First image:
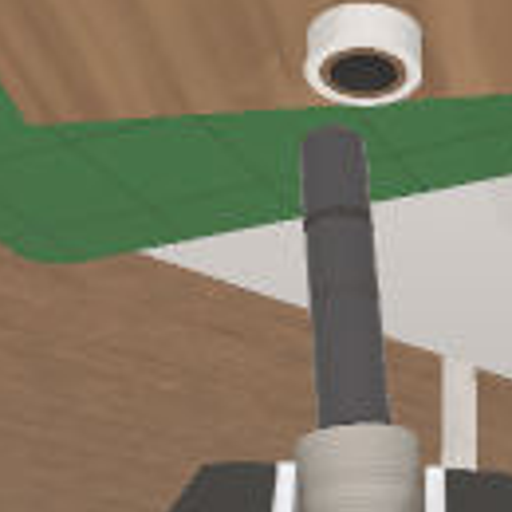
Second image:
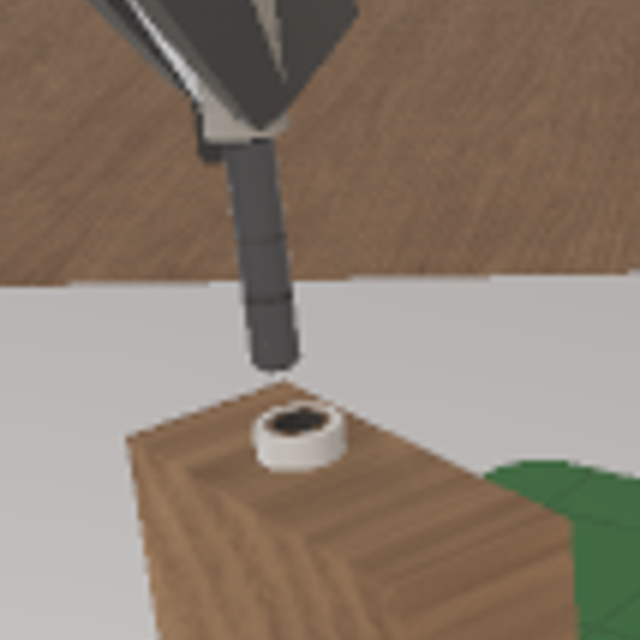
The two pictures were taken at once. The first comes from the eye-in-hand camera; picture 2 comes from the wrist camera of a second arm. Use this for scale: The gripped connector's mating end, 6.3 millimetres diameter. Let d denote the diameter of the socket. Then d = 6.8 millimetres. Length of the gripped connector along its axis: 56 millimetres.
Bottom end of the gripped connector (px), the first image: [331, 136]
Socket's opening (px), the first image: [363, 73]
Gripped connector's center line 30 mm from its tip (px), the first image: [355, 442]
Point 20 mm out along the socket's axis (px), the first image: [356, 251]
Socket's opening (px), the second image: [298, 421]
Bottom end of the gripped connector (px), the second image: [276, 367]
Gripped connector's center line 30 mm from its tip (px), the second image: [247, 132]
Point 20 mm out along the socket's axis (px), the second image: [280, 277]
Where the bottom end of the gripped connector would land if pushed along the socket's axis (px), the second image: [285, 434]
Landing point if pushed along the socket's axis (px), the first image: [335, 55]
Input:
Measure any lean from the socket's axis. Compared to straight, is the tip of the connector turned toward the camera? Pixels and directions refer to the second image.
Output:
Yes
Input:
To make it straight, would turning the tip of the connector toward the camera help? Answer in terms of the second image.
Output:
No
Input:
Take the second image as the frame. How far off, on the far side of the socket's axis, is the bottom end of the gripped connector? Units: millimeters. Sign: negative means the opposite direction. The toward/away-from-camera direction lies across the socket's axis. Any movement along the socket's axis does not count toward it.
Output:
-4
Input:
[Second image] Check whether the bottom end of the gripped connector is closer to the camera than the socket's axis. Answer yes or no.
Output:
Yes
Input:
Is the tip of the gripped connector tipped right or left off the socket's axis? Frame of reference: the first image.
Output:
Left
